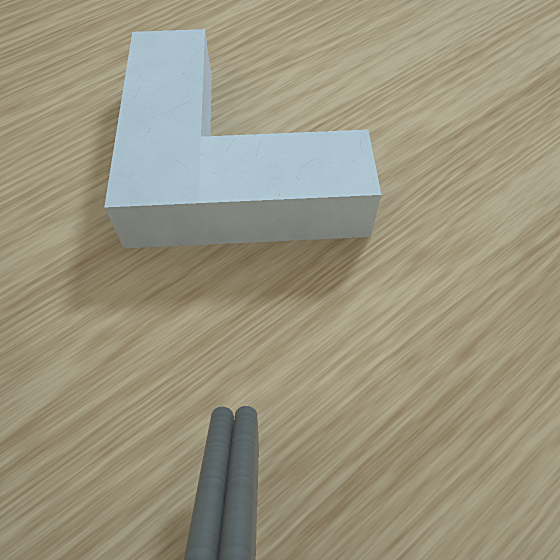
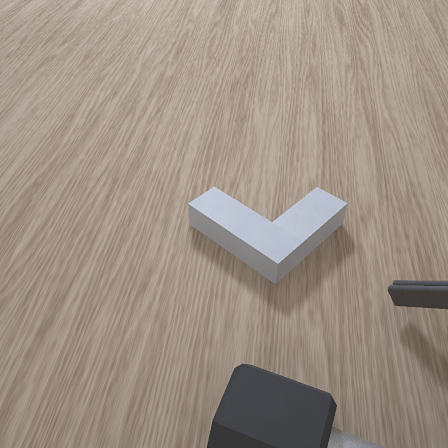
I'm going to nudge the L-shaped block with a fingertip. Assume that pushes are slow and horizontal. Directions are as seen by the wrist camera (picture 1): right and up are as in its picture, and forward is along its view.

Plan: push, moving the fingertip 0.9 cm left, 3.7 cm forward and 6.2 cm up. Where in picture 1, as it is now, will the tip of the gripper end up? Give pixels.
(215, 189)

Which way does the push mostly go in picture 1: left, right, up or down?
up

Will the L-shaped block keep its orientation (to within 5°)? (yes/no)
yes
